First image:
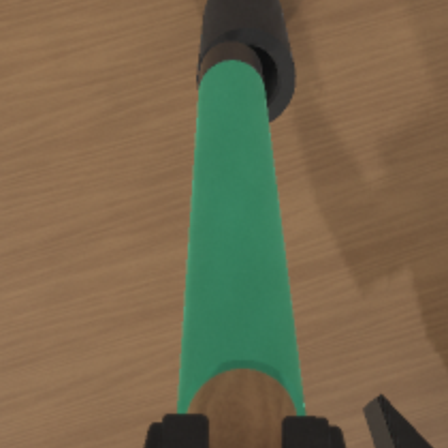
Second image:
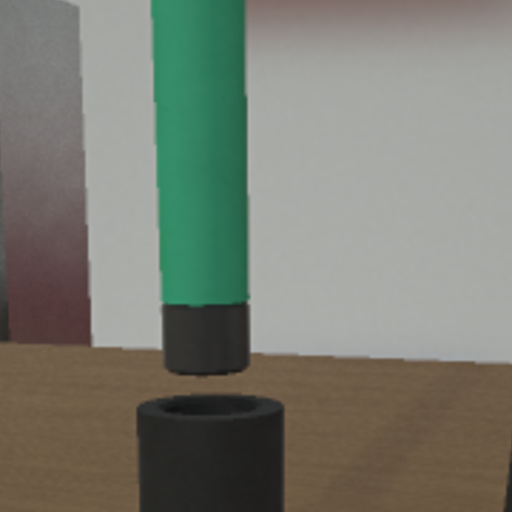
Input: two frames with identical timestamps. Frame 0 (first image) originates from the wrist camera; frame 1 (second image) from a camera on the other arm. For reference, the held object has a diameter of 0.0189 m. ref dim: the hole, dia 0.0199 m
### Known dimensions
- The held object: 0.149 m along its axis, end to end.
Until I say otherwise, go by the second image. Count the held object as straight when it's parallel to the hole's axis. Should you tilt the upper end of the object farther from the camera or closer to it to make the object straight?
farther
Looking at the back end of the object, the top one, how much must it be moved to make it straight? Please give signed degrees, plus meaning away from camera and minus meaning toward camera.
+2°
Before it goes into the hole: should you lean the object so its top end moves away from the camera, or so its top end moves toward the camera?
away
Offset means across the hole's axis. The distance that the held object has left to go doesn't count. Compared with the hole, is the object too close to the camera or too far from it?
Too far
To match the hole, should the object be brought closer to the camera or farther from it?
Closer
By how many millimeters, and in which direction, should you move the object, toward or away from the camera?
7 mm toward the camera
